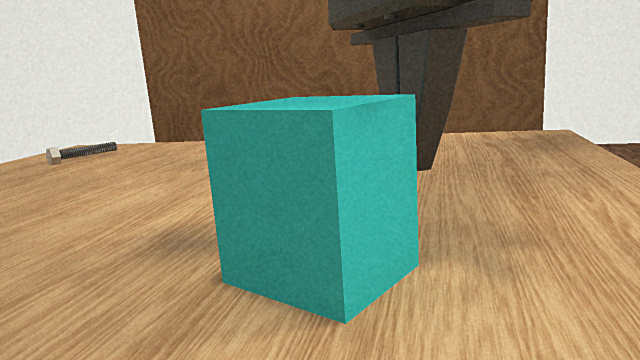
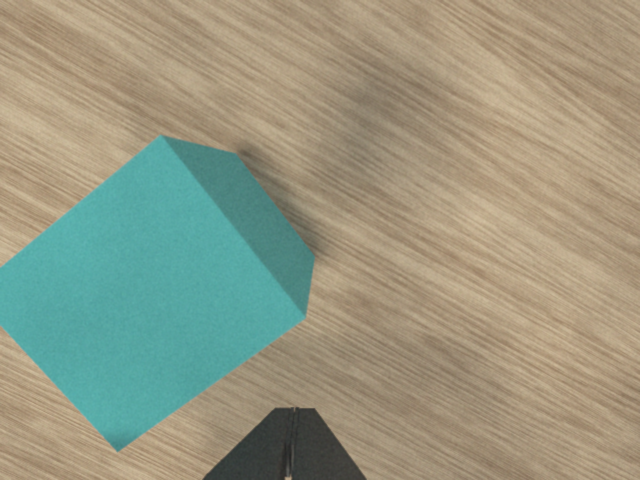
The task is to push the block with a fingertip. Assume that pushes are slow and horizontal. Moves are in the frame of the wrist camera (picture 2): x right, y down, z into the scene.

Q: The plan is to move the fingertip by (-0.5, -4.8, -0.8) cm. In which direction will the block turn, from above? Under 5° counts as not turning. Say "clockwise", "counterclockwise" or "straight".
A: counterclockwise
